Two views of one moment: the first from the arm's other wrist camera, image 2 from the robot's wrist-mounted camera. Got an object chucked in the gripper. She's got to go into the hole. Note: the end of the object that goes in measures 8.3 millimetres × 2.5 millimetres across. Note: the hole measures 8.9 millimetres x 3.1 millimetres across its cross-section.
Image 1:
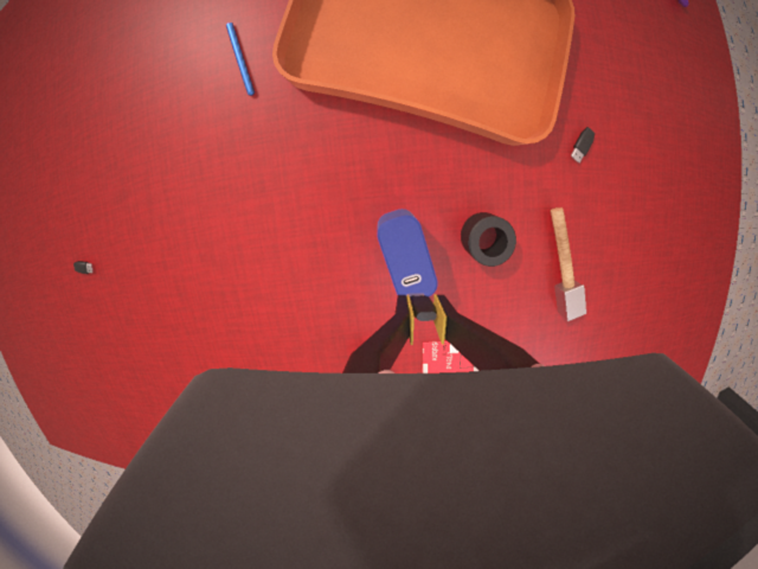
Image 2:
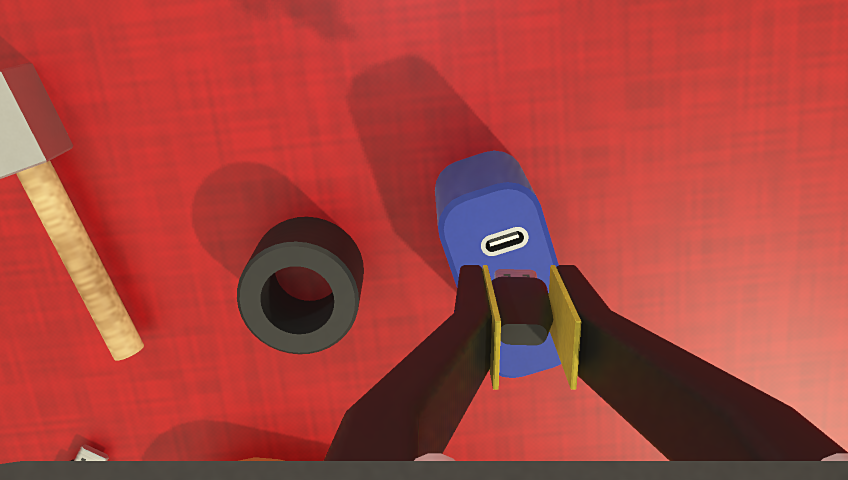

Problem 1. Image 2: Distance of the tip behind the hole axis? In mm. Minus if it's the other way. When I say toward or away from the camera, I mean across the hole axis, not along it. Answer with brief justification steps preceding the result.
Image 2: tip at [515, 274], hole at [504, 241]
Image 1: tip at [415, 295], hole at [411, 280]
Let g be the gap along the axis, d the offset away from image 2's camera, and s the offset to the right in image 2
s ≈ 0.0 mm
In image 2 it looks 6.8 mm out along the axis: 0.34 g + 0.94 d = 6.8
In image 1 it looks 7.6 mm out along the axis: 0.33 g - 0.95 d + 0.02 s = 7.6
Solving: g = 21.5 mm, d = -0.5 mm
Answer: -0.5

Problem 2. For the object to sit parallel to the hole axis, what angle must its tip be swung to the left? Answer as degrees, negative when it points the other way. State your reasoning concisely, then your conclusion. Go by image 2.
Tip at [515, 274]
20 mm back along its center line: [520, 319]
If it were straight, that would be at [529, 316]
The difference has a component of 8.6 px to the left
At about 5.81 px/mm, that's 8.6 / 5.81 = 1.5 mm
Its back end leans asin(1.5 / 20) = 4° that way, so its tip points to the right
Answer: 4

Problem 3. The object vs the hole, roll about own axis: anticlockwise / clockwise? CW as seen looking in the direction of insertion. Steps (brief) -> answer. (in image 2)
Across its tip, its midline runs from [494, 274] to [536, 275]
Matched to the hole, that would run from [495, 280] to [535, 269]
So it's rolled about 19° clockwise
Answer: clockwise
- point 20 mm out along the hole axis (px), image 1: [415, 293]
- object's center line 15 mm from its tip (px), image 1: [421, 307]
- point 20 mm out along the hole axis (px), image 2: [515, 274]
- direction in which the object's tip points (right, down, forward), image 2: [0.07, -0.35, 0.93]
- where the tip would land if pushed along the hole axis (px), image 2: [503, 239]
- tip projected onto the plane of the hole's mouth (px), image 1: [411, 281]

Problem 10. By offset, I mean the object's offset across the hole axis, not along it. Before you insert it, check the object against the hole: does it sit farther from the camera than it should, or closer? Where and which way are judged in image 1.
Farther

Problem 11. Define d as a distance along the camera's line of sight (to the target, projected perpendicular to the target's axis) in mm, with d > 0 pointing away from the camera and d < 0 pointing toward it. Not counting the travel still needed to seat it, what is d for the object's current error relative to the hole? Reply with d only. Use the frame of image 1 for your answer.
0.6
